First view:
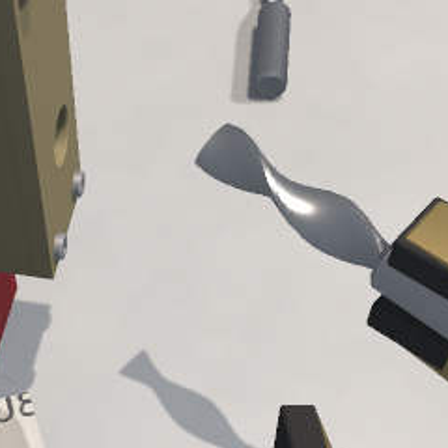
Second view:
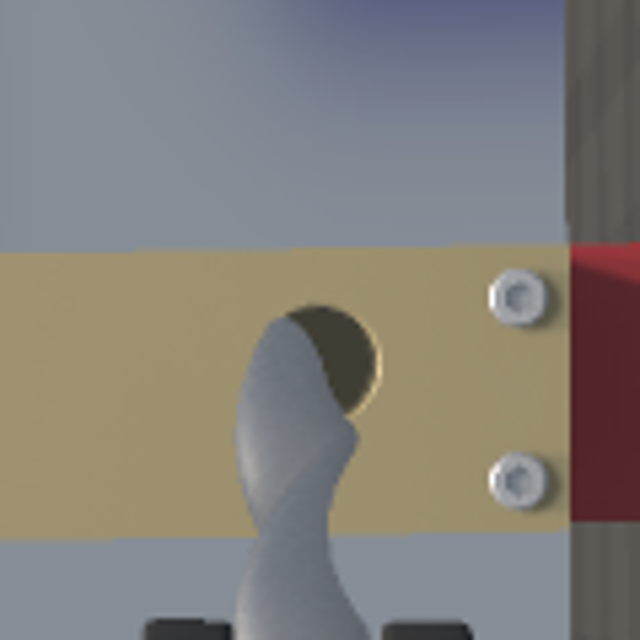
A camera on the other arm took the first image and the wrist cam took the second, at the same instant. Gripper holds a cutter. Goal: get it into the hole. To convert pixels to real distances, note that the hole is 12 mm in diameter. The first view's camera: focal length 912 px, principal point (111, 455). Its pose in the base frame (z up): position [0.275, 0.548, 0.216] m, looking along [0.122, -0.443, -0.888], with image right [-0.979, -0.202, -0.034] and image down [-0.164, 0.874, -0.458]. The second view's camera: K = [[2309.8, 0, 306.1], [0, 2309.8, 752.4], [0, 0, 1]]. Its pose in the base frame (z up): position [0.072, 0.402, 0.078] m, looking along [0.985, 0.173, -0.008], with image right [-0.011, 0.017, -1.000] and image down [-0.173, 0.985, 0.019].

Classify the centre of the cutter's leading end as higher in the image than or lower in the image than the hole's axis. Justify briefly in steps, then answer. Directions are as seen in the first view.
Leading end at (212, 143), hole at (61, 136)
Gap along the axis ≈ 32.5 mm
Pushed straight in, it lands at (60, 125)
Its miss has a component of 11.0 px up in the image
Scale that way ≈ 4.96 px/mm
Offset = 11.0 / 4.96 = 2.2 mm
Answer: higher

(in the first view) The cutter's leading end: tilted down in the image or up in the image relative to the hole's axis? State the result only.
up

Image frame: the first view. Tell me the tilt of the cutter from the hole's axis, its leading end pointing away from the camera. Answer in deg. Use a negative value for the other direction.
25

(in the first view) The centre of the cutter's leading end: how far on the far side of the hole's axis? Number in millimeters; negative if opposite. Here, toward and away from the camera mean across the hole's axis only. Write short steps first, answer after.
Leading end at (212, 143), hole at (61, 136)
Gap along the axis ≈ 32.5 mm
Pushed straight in, it lands at (60, 125)
Its miss has a component of 2.1 px closer to the camera
Scale that way ≈ 1.04 px/mm
Offset = 2.1 / 1.04 = 2.0 mm
Answer: -2.0

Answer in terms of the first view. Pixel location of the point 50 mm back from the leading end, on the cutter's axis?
(410, 276)

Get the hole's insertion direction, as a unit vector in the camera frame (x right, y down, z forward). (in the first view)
[-0.98, -0.16, 0.12]

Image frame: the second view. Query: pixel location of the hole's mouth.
(321, 364)

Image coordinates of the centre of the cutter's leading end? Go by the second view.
(295, 366)

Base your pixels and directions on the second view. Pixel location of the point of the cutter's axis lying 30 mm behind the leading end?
(300, 570)

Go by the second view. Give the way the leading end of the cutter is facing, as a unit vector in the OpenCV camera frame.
[-0.02, -0.69, 0.73]

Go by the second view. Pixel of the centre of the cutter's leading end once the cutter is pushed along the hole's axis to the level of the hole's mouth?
(293, 364)
